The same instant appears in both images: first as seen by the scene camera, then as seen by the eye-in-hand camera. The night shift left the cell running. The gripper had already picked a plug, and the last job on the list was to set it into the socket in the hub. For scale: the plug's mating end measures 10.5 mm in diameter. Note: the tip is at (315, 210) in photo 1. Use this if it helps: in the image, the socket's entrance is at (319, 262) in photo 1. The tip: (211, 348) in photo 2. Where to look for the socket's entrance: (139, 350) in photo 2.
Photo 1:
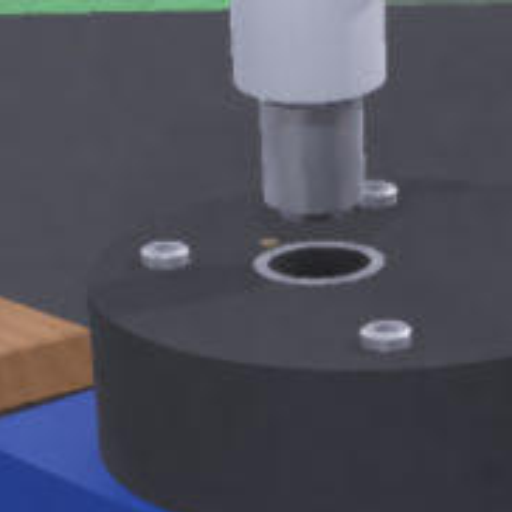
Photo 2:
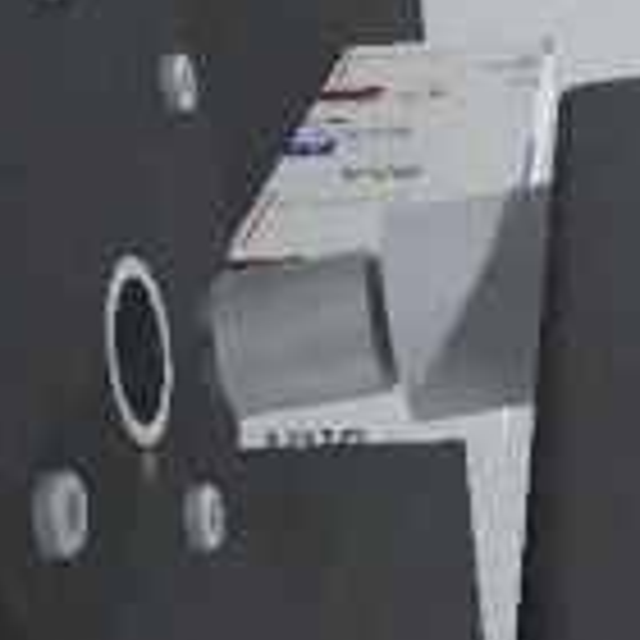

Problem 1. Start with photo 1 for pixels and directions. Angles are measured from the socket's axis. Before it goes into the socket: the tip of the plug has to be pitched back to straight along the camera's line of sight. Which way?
Toward the lens

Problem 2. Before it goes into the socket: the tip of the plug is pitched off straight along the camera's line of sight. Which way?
Away from the lens

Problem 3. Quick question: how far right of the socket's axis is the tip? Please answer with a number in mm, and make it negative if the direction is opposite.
-0.2

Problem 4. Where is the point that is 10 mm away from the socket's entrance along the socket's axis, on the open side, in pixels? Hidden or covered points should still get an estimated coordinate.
(315, 168)

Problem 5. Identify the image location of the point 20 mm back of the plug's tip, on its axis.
(307, 19)

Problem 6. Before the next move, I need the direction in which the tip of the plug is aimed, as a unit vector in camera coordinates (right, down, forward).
[0.01, 0.83, 0.55]

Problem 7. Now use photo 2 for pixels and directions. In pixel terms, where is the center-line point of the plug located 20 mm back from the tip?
(484, 302)

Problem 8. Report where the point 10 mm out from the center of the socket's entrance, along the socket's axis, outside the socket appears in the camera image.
(273, 331)

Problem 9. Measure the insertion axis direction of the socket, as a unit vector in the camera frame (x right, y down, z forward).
[-0.99, 0.14, 0.07]

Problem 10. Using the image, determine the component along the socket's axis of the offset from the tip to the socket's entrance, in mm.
5.4 mm

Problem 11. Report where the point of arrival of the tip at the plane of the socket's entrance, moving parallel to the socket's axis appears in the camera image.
(139, 358)

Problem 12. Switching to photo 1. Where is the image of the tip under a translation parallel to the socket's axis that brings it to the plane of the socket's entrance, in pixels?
(317, 260)

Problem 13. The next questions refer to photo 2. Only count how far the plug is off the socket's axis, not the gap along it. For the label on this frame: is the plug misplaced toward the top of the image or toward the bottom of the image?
Bottom

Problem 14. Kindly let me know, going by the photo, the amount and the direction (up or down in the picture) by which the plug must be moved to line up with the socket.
Up, 0.6 mm
